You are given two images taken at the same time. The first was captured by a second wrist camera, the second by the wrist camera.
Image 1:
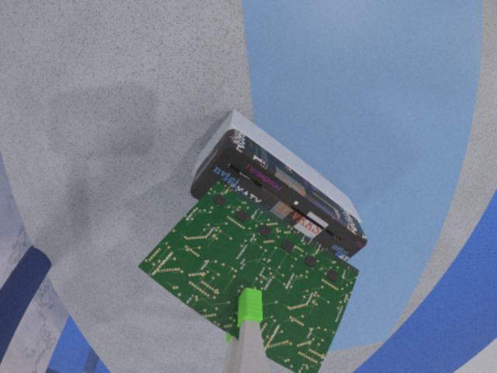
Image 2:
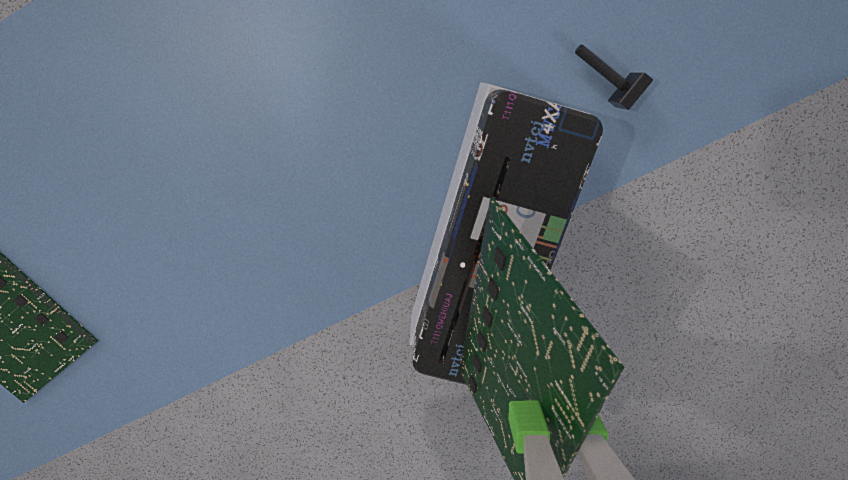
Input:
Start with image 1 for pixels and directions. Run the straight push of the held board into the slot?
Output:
No. Tilt the held board's back end 32.0° right and 3.6° closer to the camera, pivoting on its leading end. Twist it 16.6° clockwise, as seen from its back end. Shift the held board 3 mm right and 3 mm farther from the camera. Then push it straight in.
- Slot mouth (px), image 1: (291, 207)
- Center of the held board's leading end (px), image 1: (291, 226)
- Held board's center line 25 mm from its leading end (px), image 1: (269, 261)
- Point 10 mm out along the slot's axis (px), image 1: (293, 217)
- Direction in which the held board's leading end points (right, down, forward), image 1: [0.50, -0.60, 0.63]
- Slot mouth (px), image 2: (472, 267)
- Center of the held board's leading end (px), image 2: (473, 297)
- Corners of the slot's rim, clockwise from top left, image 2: (504, 160), (510, 161), (444, 361), (438, 359)
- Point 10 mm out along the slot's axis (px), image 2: (474, 276)
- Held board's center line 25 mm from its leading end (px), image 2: (505, 350)
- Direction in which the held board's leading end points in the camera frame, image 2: [-0.35, -0.64, 0.68]
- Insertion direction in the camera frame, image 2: [0.01, -0.31, 0.95]
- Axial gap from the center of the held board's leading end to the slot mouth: 21 mm
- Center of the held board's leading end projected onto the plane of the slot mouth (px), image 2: (469, 276)
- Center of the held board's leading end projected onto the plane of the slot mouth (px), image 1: (286, 203)
